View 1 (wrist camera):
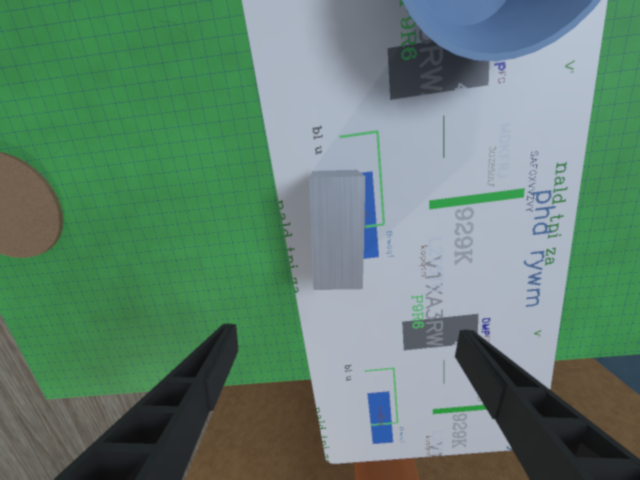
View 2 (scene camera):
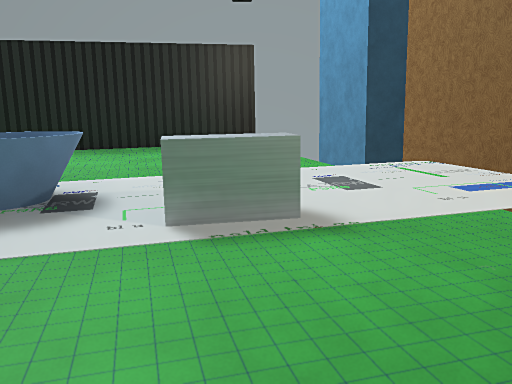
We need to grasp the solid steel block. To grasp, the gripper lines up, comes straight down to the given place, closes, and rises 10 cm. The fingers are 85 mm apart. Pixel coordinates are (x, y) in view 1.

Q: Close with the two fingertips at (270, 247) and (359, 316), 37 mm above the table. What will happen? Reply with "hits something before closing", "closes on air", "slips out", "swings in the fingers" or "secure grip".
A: slips out
